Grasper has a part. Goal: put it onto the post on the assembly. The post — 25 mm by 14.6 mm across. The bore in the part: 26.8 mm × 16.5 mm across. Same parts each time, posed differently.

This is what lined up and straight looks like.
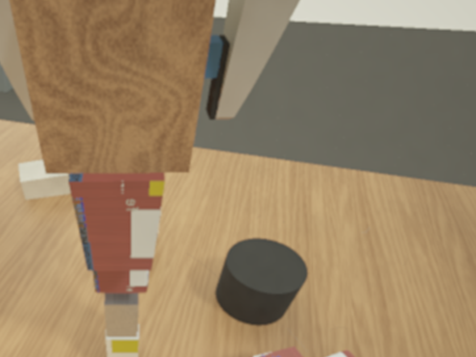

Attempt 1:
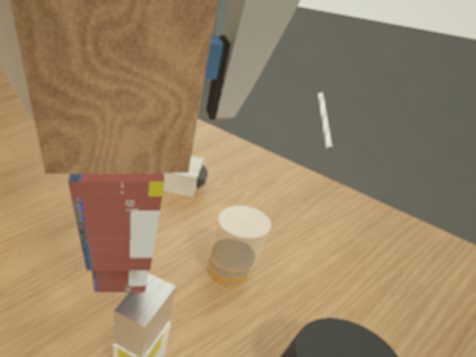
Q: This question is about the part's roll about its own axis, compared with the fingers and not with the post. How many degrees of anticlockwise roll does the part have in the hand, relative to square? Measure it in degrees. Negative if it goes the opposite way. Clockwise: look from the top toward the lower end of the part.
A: 0.0
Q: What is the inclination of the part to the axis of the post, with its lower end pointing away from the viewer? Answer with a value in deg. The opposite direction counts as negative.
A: 0.1
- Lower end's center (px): [120, 264]
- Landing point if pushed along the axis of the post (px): [120, 276]
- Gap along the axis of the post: 0.73 cm

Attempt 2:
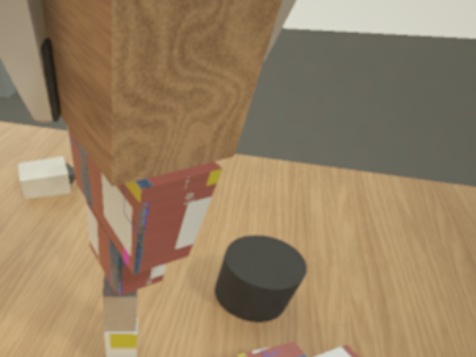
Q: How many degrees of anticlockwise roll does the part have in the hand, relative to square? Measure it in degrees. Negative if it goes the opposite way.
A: 24.9
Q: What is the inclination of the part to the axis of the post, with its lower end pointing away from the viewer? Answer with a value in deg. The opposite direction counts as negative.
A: 2.3
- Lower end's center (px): [124, 262]
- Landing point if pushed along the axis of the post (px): [125, 276]
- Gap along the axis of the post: 0.86 cm

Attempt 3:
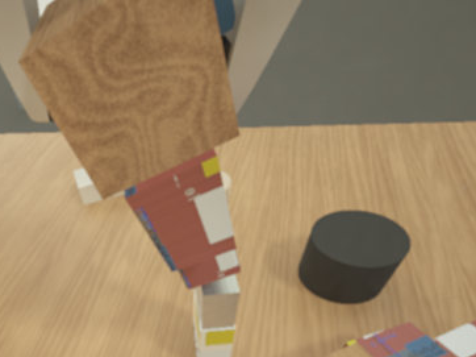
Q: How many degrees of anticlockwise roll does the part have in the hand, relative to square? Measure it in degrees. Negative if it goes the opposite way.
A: 3.7
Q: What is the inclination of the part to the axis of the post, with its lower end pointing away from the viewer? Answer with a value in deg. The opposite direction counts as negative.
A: 3.7
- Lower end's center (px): [205, 253]
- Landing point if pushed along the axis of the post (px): [204, 274]
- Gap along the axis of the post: 1.20 cm

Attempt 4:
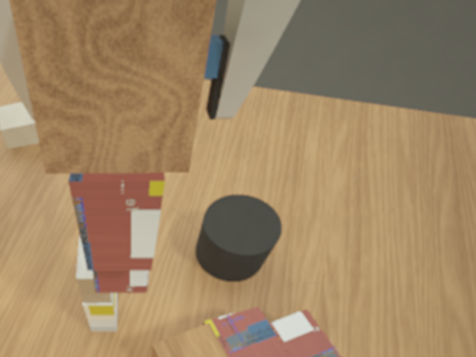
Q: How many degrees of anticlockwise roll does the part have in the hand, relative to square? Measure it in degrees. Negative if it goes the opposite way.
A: 0.0
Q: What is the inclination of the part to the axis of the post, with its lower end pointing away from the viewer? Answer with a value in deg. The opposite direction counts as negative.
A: -11.8
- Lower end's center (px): [121, 265]
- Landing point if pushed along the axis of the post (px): [122, 280]
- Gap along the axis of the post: 1.30 cm

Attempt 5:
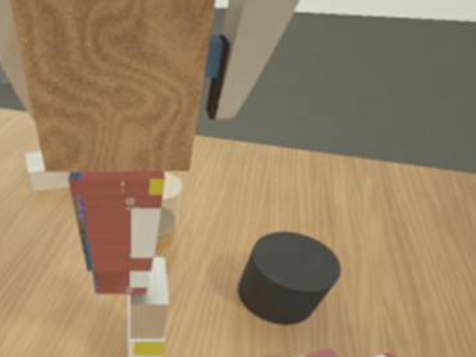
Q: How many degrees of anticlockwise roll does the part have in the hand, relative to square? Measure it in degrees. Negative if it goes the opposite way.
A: 0.0
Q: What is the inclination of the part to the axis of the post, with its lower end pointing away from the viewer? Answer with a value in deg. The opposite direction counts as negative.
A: -1.7
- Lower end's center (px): [121, 266]
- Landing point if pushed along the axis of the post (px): [121, 267]
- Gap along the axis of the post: 0.06 cm

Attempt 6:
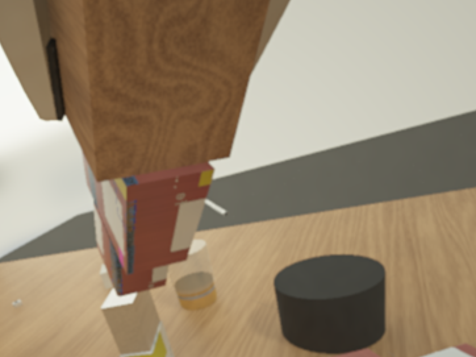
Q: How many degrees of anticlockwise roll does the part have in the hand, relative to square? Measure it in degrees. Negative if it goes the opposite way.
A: 18.1
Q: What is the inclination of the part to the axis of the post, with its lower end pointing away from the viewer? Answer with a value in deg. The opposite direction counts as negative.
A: 28.9
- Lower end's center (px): [130, 265]
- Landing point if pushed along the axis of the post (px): [139, 291]
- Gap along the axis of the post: 1.26 cm

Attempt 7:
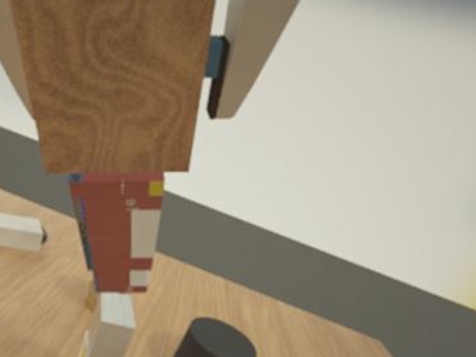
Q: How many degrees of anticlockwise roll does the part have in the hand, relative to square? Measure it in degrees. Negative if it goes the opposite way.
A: 0.0
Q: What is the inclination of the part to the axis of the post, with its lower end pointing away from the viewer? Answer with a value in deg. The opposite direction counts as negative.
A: 22.8
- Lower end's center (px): [121, 265]
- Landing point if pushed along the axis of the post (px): [108, 302]
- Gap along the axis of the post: 1.91 cm
